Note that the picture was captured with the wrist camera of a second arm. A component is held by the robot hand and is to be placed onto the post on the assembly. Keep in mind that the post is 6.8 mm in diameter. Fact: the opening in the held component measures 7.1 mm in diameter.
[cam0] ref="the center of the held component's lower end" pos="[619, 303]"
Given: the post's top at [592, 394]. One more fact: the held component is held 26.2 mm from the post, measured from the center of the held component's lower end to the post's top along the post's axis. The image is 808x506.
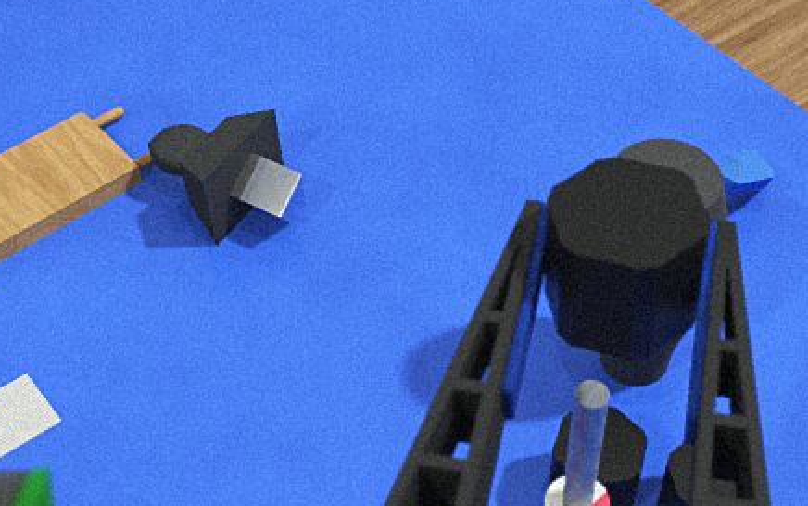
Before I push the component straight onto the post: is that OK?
Not yet. Swing the component's top 2.3 deg right and 3.4 deg closer to the camera, pivoting on its leading end. Shift the component 2.6 mm left and 2.0 mm closer to the camera. Then push it straight on.
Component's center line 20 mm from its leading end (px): [626, 222]
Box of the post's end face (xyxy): [574, 379, 609, 408]
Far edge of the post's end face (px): [594, 380]
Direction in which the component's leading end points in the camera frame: [0.04, 0.69, 0.73]
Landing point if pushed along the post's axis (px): [606, 387]
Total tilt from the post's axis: 4.1 deg
